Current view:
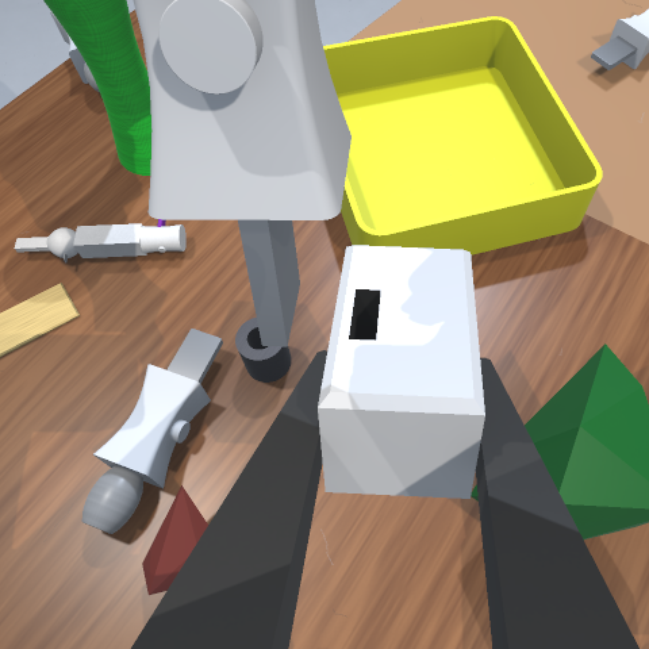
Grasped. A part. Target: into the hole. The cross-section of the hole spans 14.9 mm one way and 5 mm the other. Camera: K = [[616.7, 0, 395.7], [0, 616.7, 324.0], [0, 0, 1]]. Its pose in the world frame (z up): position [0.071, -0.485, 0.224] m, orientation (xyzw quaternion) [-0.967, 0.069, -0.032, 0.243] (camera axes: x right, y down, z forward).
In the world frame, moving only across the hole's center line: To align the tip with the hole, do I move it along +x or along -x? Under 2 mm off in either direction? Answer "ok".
+x
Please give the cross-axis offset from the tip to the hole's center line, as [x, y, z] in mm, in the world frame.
[13.8, 22.9, -9.1]
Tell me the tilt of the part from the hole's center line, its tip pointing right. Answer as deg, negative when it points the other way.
+1
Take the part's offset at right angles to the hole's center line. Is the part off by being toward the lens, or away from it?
Toward the lens, 25.1 mm.
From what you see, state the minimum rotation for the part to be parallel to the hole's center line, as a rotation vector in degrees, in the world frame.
[0, 1, 0]
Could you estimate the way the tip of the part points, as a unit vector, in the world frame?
[-0.03, -0.35, -0.94]
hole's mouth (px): (365, 313)
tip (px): (282, 315)
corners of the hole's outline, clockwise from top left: (355, 289), (380, 290), (376, 340), (348, 339)
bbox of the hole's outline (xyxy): [348, 289, 380, 340]
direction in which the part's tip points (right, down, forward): [0.00, 0.75, 0.66]
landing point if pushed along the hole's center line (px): (296, 420)
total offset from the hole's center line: 28.3 mm
